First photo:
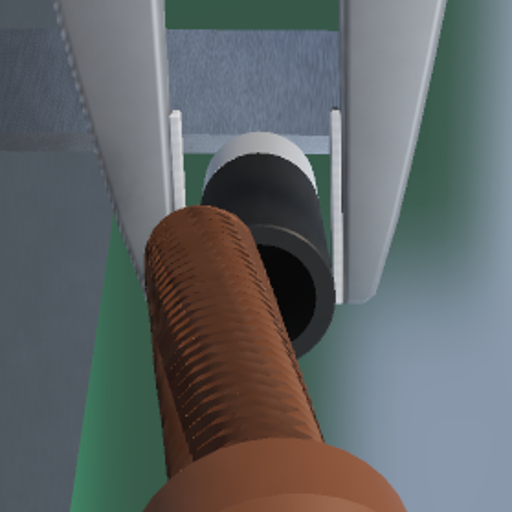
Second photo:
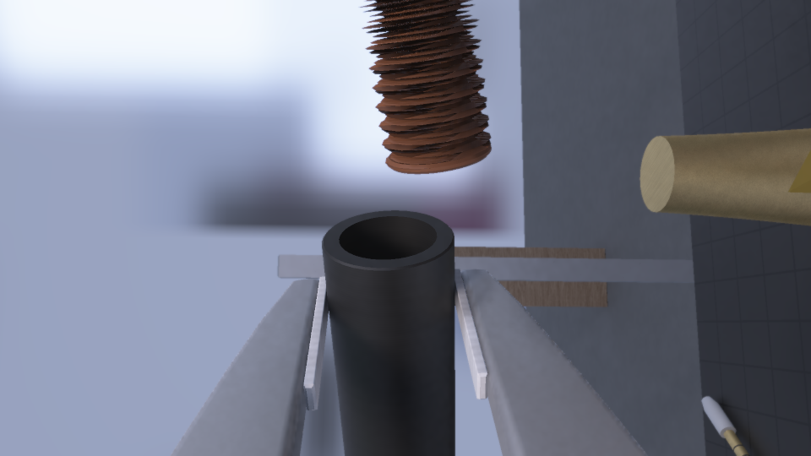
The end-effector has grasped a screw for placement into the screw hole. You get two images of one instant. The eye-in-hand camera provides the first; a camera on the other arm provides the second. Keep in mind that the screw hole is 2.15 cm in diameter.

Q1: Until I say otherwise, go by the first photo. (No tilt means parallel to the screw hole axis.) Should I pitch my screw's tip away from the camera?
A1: Yes.
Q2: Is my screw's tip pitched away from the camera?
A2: No.
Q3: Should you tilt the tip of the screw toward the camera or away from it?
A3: away
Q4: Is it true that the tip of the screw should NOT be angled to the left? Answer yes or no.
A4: yes
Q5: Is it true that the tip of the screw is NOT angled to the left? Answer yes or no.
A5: no
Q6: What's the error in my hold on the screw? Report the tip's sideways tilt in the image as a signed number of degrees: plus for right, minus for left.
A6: -7°
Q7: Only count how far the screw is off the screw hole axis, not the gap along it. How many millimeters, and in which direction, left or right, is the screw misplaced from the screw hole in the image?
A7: 11.5 mm, left
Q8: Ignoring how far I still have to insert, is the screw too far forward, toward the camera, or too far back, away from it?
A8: It's too far forward.
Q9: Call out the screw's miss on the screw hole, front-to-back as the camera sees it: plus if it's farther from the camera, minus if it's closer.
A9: -13.4 mm
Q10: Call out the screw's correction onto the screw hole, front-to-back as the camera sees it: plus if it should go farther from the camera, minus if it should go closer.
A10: +13.4 mm
